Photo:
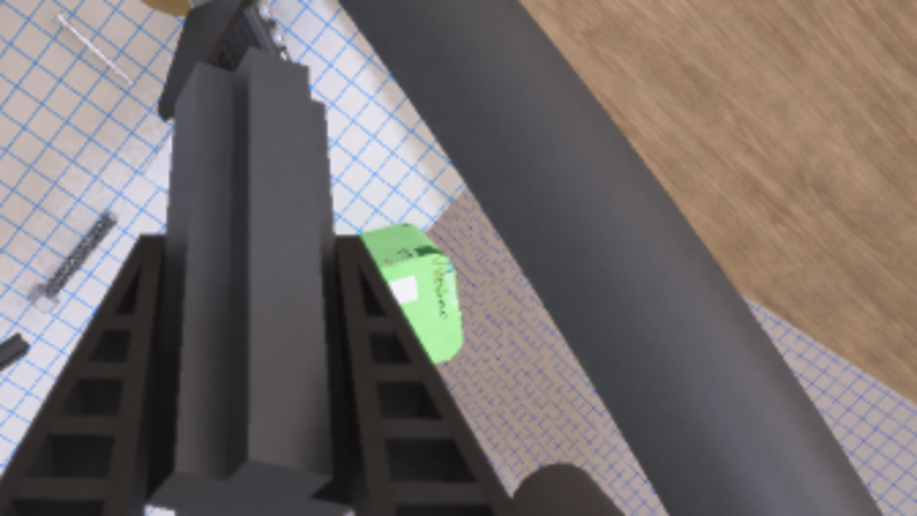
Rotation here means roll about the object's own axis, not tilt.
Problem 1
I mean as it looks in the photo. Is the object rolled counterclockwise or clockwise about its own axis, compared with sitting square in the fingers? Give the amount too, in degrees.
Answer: Clockwise, 24 degrees

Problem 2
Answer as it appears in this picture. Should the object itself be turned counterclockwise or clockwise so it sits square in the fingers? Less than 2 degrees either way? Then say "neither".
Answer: Counterclockwise
